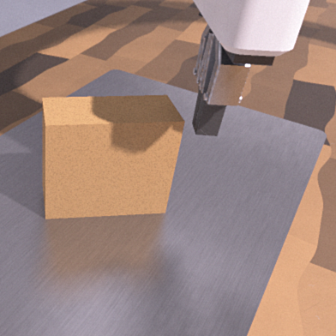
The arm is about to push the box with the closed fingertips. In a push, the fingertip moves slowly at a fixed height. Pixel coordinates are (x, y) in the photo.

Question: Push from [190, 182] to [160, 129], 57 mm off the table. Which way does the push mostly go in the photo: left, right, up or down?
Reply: up

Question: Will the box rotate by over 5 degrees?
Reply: Yes
